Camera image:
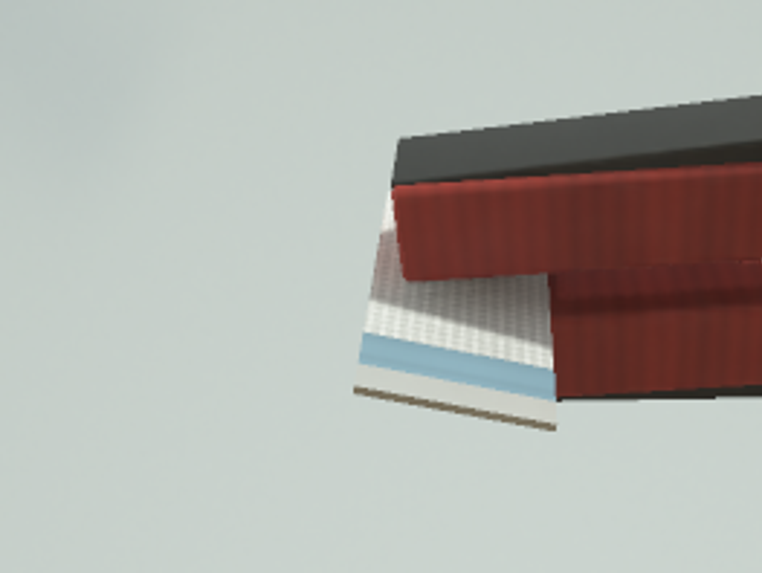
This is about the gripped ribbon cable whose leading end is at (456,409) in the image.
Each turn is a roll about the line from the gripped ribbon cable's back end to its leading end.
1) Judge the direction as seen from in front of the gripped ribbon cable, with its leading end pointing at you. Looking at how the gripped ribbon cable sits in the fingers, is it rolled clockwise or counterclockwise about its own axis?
Clockwise
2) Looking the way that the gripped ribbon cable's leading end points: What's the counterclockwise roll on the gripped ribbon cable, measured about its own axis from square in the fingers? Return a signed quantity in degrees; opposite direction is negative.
16
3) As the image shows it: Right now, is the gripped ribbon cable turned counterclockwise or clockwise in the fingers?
Clockwise
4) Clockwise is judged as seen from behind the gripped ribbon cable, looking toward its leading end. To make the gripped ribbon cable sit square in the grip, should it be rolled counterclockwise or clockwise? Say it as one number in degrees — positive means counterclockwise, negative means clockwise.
-16
